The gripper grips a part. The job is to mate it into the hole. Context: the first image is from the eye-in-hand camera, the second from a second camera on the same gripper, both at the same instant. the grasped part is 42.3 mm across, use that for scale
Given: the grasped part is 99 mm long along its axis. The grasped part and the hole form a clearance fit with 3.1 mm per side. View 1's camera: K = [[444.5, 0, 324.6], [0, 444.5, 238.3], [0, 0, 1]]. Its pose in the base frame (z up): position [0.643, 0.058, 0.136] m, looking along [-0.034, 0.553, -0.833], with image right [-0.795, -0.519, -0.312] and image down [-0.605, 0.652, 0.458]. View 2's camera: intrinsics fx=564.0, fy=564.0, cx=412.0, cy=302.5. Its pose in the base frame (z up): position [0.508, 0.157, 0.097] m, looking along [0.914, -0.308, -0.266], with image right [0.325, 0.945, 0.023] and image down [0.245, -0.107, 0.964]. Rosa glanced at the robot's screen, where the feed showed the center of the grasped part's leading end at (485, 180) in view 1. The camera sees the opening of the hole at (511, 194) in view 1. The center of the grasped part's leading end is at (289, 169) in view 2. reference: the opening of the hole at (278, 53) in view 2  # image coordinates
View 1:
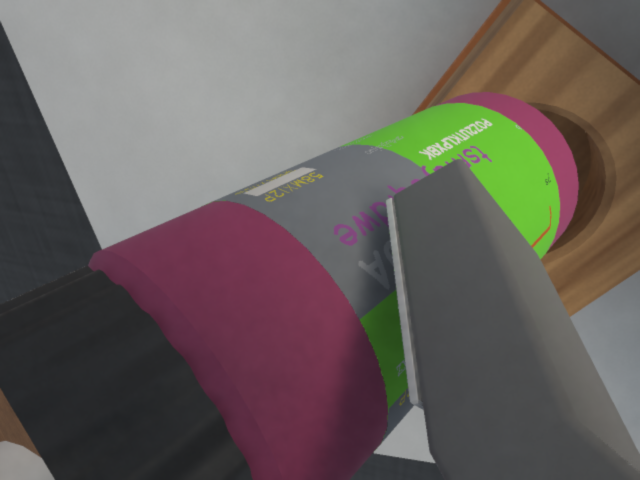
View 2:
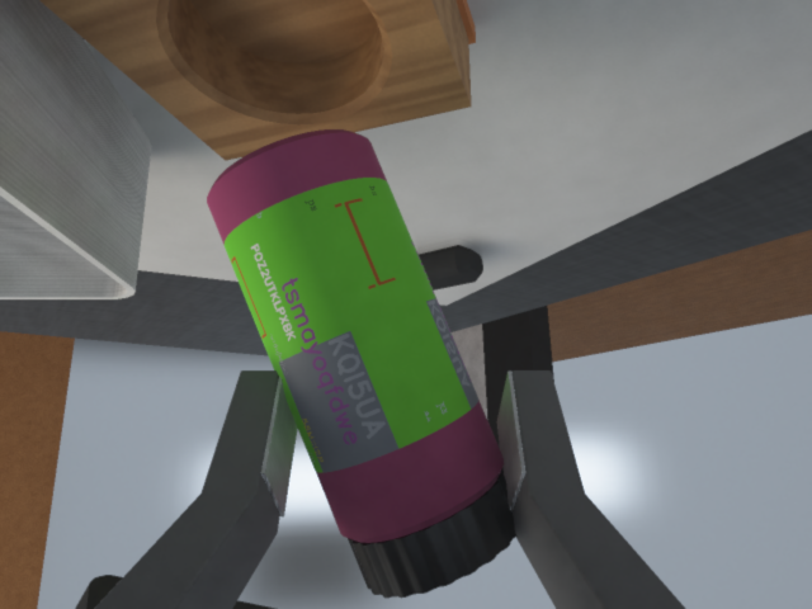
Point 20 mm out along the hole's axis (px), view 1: (518, 226)
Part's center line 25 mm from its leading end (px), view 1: (430, 219)
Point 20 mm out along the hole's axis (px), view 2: (271, 126)
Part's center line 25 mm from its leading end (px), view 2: (327, 262)
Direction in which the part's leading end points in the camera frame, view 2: [-0.39, -0.92, 0.04]
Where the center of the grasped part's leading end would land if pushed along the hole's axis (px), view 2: (295, 99)
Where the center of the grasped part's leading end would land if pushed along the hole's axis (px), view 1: (481, 151)
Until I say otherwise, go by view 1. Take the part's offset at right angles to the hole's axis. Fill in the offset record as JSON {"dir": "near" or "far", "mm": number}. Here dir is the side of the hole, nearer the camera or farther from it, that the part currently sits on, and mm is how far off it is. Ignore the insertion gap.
{"dir": "near", "mm": 15}
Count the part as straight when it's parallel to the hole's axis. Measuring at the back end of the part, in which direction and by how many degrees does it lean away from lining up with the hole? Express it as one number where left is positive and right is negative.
+26.7°
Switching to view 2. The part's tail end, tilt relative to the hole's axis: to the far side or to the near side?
Far side
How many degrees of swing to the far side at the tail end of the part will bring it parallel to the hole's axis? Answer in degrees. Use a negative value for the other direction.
-9.7
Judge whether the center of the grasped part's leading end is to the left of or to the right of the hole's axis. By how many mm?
5 mm right
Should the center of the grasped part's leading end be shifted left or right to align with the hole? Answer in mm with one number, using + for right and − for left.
-5
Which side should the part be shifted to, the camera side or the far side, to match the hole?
The camera side, 15 mm.
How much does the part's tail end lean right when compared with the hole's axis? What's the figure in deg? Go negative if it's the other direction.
+26.1
